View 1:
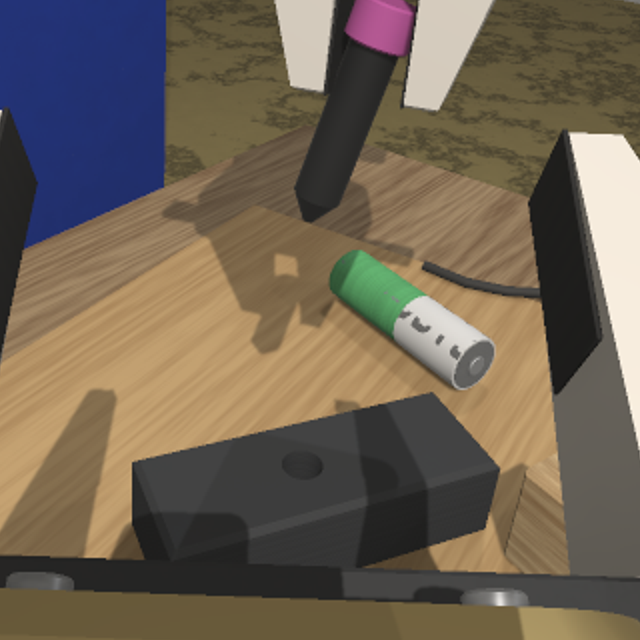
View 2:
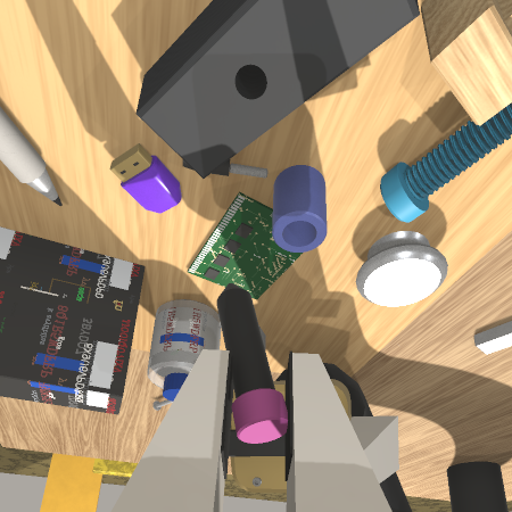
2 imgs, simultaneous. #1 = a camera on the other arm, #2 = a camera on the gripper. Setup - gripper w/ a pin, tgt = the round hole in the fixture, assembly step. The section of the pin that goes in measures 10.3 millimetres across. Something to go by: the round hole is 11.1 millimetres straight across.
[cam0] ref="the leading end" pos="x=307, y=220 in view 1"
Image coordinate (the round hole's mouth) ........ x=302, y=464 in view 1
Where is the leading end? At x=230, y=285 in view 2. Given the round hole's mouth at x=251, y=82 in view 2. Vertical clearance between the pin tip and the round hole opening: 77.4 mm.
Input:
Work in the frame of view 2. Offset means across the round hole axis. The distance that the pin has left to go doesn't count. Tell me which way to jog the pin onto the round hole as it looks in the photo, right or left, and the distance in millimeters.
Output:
Right, 1.9 millimeters
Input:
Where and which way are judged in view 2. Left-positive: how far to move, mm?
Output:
-1.9 mm
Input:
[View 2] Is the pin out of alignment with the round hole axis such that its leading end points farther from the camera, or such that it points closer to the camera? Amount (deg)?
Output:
farther, 7°
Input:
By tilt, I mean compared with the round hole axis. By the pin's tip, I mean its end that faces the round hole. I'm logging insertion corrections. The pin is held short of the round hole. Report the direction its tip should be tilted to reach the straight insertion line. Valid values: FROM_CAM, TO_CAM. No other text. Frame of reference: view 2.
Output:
TO_CAM
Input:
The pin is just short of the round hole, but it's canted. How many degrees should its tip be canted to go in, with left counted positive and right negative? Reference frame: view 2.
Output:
-13°
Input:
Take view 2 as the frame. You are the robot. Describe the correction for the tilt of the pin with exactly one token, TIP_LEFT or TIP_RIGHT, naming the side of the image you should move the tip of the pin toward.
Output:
TIP_RIGHT
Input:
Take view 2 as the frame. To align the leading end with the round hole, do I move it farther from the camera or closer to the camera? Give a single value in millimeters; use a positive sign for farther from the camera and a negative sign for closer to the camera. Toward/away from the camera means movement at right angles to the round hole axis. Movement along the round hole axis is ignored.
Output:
-10.6
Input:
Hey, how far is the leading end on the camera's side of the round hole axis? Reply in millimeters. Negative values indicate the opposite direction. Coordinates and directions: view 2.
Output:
-10.6
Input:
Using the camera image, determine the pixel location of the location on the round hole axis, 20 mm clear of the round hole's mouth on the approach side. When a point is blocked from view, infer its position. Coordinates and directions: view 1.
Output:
x=309, y=405
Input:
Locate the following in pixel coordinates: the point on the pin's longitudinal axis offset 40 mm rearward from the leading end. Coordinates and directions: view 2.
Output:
x=257, y=400
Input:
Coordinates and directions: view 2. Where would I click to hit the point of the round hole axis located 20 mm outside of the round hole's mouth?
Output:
x=248, y=121
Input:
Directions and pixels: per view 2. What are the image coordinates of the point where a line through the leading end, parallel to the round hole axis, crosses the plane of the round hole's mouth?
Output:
x=243, y=113
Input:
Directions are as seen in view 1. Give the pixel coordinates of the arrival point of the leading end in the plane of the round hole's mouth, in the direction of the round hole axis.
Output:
x=281, y=488
